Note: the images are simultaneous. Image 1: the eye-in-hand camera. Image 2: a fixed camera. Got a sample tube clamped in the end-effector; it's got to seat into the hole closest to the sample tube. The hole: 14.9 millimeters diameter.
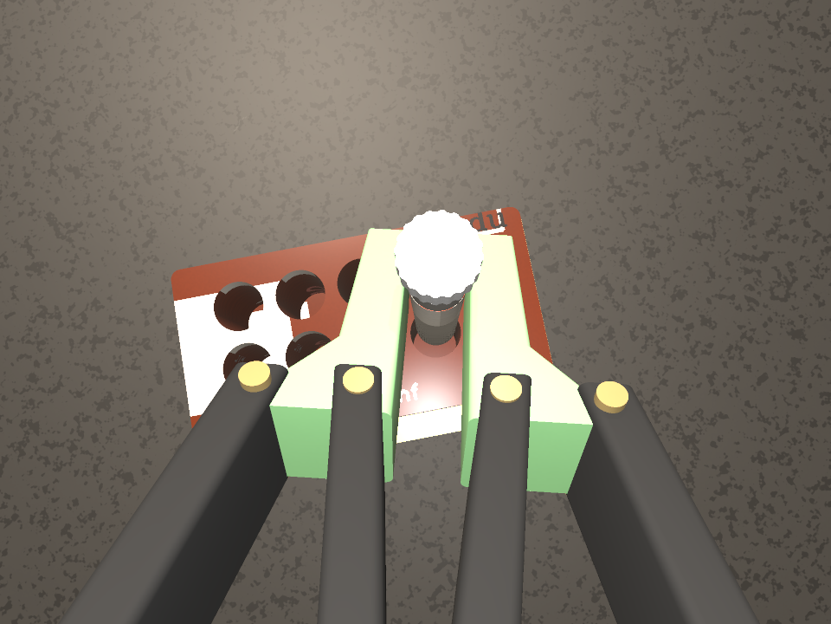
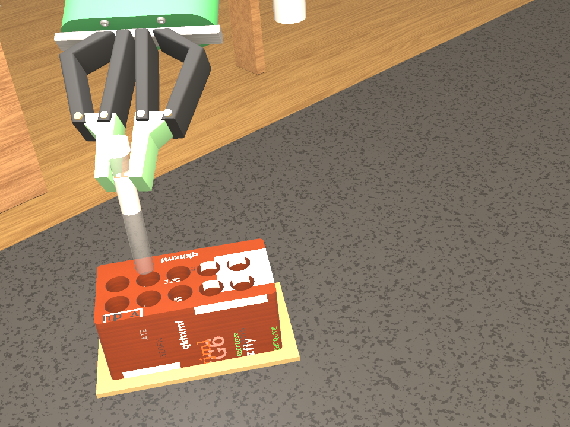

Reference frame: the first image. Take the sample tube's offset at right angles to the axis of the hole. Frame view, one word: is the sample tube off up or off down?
up
